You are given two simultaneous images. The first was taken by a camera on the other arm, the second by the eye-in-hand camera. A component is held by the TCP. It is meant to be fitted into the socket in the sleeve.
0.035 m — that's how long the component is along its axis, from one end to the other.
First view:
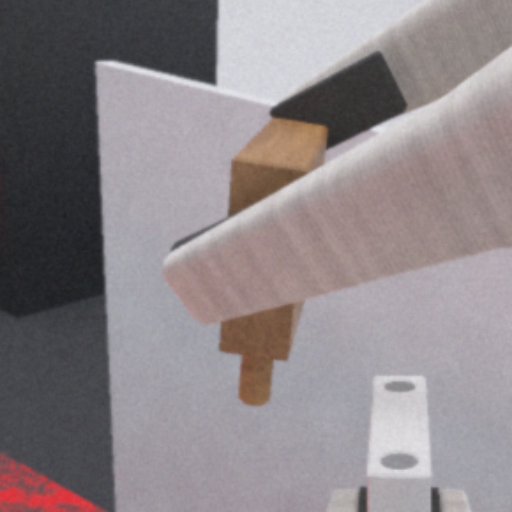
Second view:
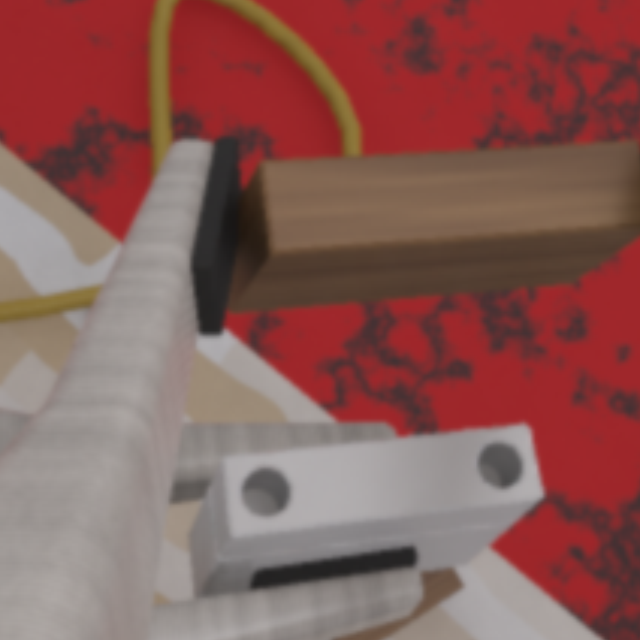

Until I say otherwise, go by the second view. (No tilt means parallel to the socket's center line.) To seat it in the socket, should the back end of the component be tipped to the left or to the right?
left
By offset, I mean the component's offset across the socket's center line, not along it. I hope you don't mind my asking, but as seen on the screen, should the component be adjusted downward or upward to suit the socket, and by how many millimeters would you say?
Downward, 21.3 mm
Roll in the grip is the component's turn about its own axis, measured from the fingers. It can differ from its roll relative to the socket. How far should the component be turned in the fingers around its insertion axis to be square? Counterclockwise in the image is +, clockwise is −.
-8.4°
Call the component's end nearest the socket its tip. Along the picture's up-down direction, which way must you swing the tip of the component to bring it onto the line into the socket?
Downward
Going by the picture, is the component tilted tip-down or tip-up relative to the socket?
tip-up
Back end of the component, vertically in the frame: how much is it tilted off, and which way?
8.6°, down
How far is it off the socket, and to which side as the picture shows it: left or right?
3.3 mm to the left
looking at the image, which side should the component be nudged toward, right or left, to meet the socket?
right
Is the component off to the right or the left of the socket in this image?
The left
